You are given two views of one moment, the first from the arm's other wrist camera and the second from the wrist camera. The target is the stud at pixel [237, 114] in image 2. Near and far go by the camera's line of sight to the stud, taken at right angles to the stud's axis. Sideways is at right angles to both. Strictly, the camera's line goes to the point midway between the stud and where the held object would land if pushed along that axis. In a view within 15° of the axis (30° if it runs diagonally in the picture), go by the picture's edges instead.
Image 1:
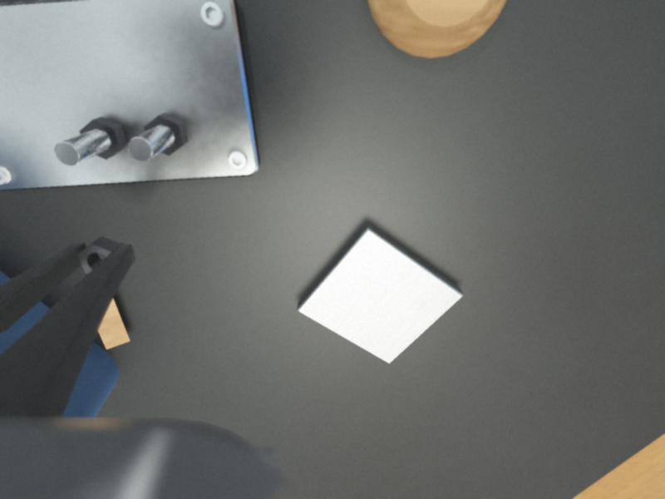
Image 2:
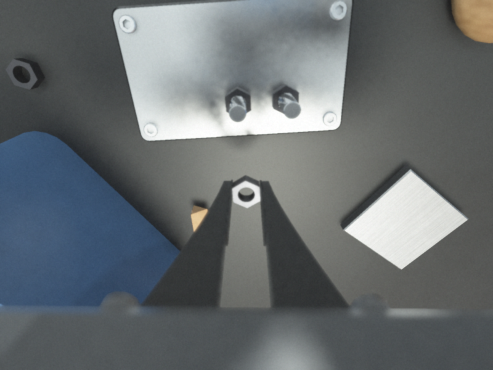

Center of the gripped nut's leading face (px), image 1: [108, 253]
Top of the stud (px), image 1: [66, 154]
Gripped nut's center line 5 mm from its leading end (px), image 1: [99, 262]
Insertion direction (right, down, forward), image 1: [-0.01, -0.47, 0.88]
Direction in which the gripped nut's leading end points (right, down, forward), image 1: [0.00, -0.47, 0.88]
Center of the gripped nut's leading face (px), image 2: [246, 188]
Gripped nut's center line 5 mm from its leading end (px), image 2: [246, 194]
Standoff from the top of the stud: 0.0002 m
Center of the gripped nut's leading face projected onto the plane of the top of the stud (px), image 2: [246, 187]
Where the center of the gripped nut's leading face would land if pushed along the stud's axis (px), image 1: [109, 253]
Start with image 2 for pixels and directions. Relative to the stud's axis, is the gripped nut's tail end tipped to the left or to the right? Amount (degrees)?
Left, 1°
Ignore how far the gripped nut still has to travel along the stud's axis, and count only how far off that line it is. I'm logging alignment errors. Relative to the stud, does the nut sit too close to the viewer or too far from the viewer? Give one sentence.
It sits too far from the viewer.
